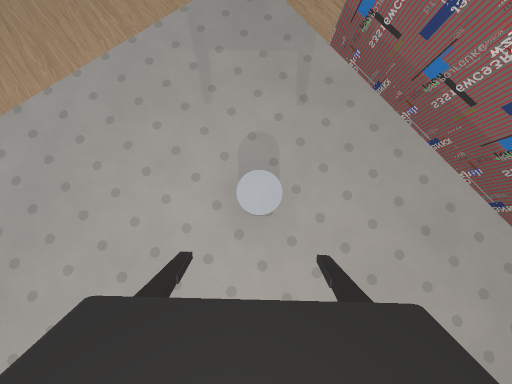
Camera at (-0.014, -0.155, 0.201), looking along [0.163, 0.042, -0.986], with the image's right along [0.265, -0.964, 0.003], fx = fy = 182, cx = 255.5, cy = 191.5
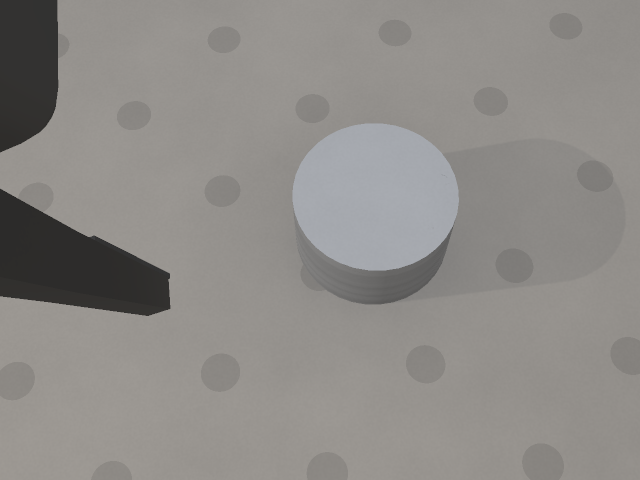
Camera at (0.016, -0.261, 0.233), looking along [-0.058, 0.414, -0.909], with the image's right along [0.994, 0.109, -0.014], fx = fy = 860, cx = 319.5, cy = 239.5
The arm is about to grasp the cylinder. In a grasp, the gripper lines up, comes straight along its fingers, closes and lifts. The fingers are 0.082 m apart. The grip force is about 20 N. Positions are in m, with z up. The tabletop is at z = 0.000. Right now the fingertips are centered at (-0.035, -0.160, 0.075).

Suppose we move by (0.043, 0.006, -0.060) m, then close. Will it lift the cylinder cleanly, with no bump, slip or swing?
Yes.

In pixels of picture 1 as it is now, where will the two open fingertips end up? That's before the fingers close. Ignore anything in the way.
(219, 201) and (299, 203)

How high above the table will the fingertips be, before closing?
0.016 m
